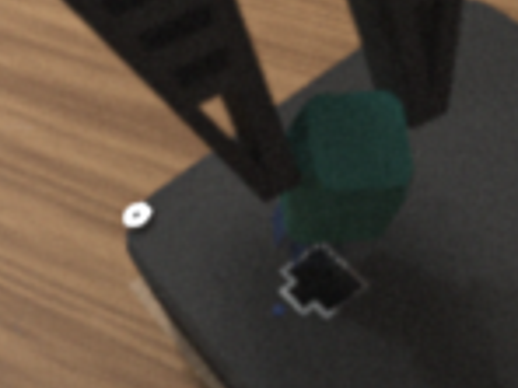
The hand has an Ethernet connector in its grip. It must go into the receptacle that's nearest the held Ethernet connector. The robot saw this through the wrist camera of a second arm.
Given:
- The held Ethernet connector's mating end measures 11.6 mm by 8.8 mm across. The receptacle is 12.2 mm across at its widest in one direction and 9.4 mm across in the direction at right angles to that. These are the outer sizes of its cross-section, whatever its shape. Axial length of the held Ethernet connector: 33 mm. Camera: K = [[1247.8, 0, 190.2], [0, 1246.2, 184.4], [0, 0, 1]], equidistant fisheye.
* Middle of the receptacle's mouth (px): (324, 278)
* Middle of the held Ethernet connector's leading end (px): (309, 231)
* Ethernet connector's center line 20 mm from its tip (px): (338, 178)
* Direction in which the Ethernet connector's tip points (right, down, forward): [-0.11, 0.39, 0.92]
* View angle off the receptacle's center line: 42 deg
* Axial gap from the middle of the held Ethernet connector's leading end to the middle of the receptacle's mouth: 9.0 mm
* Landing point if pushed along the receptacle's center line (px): (326, 268)

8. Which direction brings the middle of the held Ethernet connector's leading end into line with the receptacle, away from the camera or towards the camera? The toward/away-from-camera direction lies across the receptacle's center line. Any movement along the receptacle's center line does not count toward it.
Towards

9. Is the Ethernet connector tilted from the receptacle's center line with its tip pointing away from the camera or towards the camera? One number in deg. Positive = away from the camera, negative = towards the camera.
30

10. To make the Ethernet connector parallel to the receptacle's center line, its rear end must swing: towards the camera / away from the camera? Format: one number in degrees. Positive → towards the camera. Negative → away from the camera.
-30

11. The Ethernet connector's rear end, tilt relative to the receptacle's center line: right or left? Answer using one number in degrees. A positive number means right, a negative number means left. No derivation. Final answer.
19

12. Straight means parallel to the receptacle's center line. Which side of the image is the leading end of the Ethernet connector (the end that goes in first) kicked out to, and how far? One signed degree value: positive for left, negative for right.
19°

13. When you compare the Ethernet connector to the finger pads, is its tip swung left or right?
Left

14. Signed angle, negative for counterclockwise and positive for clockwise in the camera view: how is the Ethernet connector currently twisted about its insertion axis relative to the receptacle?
27°

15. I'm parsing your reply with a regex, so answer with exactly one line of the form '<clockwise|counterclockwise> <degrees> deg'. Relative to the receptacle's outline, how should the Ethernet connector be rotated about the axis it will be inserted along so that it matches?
counterclockwise 27 deg
